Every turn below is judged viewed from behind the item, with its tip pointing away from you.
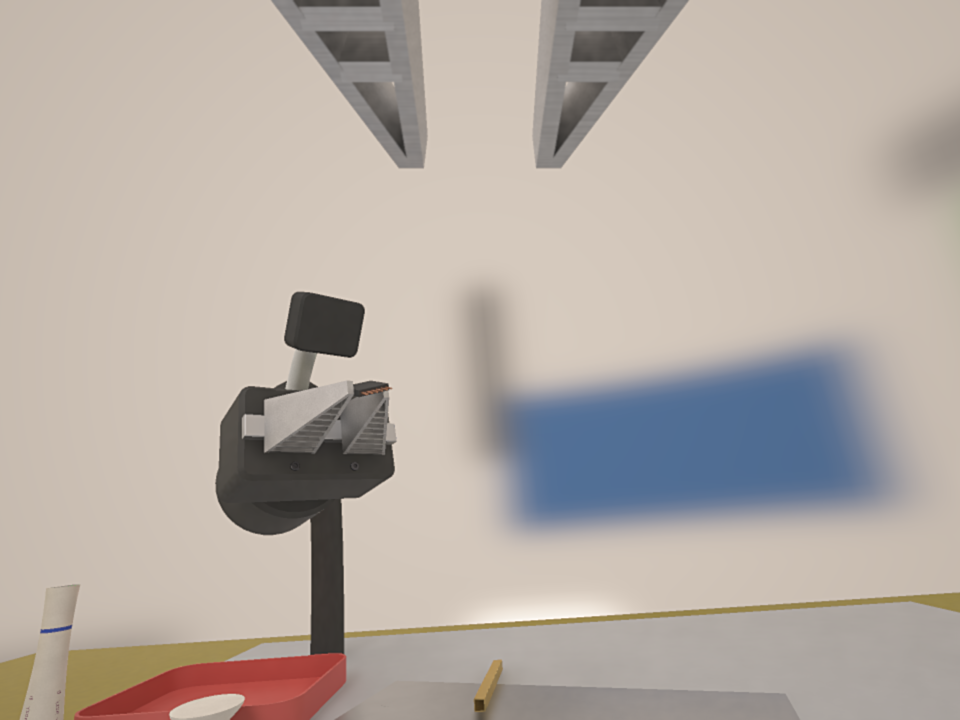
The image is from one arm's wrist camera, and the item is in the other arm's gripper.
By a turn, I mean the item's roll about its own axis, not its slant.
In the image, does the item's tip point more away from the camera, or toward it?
Toward

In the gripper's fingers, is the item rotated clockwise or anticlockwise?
Clockwise

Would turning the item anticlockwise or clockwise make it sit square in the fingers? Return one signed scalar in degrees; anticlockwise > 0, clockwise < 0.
18
